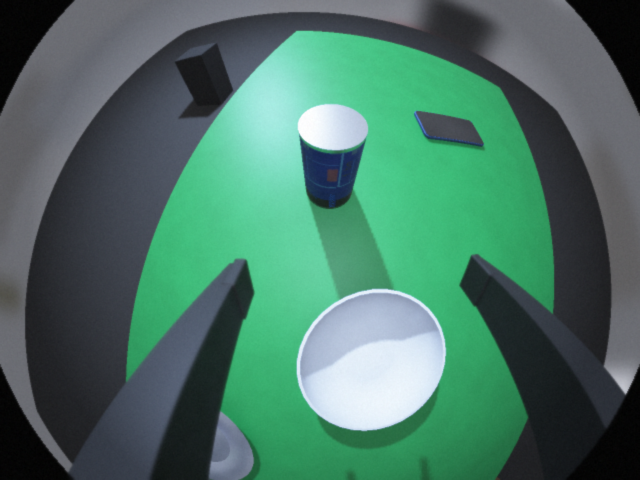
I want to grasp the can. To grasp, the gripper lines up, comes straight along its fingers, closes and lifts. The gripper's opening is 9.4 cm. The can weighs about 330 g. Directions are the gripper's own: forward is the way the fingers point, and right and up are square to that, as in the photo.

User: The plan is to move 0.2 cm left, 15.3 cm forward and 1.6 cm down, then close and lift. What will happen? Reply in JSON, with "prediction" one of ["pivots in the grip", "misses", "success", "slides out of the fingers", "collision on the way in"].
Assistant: {"prediction": "misses"}
